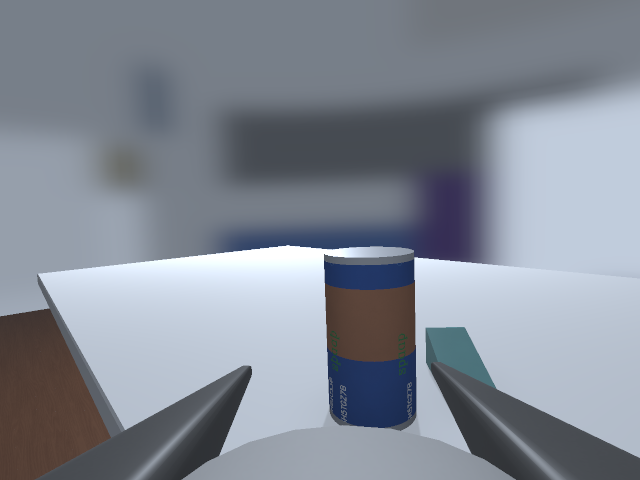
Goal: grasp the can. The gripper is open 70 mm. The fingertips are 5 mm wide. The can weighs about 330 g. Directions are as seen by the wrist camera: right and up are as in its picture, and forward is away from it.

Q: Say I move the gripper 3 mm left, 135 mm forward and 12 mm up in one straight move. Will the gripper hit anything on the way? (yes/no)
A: yes
